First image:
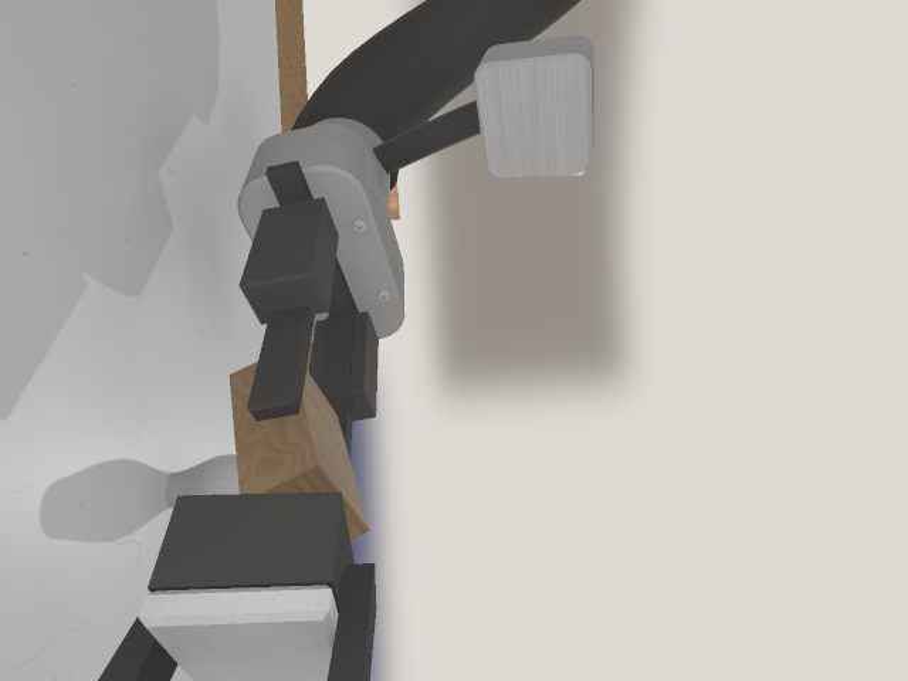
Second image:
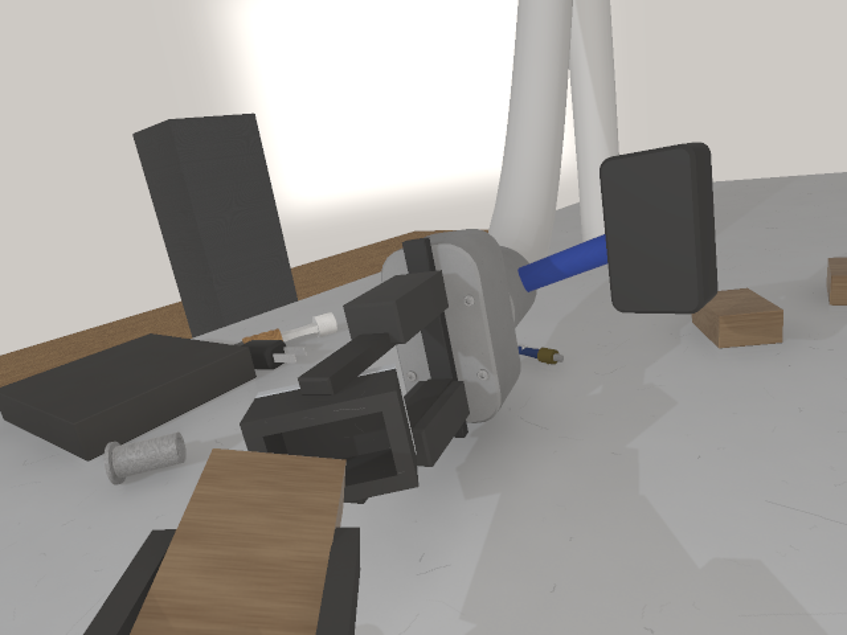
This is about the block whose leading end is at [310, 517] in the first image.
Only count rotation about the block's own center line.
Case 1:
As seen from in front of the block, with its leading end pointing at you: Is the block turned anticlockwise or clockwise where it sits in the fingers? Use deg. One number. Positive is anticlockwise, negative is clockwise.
5

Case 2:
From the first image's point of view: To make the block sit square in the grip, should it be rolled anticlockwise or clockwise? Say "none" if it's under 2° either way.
Clockwise

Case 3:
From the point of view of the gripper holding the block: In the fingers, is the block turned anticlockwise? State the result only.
No

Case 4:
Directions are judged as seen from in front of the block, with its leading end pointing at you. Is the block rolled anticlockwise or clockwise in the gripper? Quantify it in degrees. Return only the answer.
Anticlockwise, 5°
